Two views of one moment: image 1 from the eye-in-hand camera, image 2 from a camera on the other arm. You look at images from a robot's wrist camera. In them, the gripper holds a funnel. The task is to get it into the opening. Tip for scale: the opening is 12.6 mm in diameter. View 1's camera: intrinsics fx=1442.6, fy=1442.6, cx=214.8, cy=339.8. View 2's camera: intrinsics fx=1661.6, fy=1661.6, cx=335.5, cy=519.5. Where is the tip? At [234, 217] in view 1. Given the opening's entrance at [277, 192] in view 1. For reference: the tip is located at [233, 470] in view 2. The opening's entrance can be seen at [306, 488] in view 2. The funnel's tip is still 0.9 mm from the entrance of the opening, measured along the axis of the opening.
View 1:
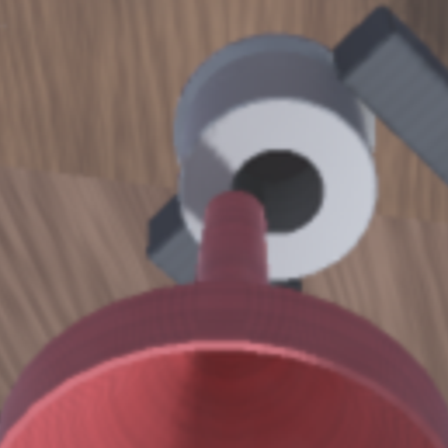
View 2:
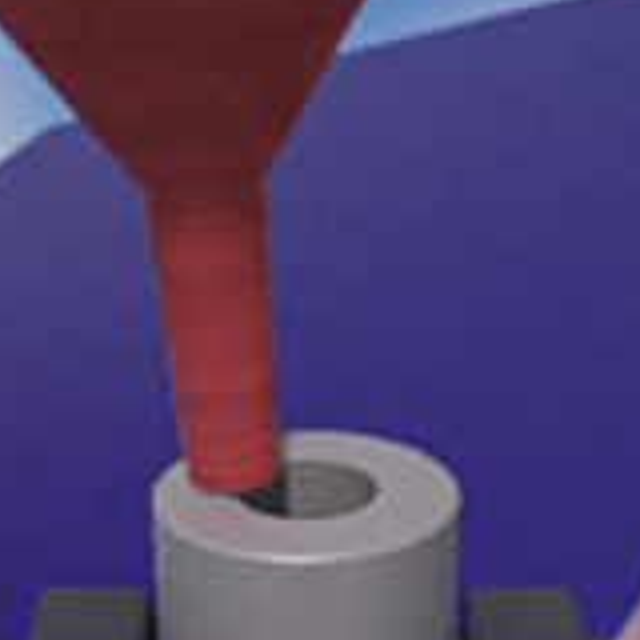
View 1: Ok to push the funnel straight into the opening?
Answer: Not yet. Swing the funnel's rear end 5° toward the camera, pivoting on its tip. Move the funnel 6 mm right and 3 mm toward the camera. Then slide it straight in.

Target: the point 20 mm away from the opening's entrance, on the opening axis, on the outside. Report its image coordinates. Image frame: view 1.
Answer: [281, 259]

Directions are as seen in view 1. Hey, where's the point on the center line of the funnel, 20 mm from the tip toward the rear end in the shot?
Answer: [231, 297]

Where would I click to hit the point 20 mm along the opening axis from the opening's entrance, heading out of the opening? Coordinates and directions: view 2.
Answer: [304, 264]

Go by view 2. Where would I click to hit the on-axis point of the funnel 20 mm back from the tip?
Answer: [210, 251]

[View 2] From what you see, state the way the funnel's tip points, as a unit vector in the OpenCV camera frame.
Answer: [0.07, 0.88, 0.47]

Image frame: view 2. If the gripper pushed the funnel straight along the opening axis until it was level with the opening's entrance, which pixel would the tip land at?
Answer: [234, 480]

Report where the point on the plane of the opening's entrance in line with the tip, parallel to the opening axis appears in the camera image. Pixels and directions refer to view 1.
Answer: [234, 214]
